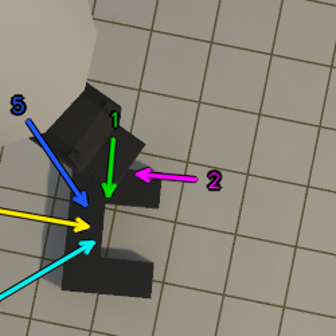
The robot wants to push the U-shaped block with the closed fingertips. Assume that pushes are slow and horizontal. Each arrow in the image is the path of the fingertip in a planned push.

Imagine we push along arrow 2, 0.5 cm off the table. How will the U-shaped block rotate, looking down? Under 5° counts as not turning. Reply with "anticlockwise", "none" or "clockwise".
anticlockwise
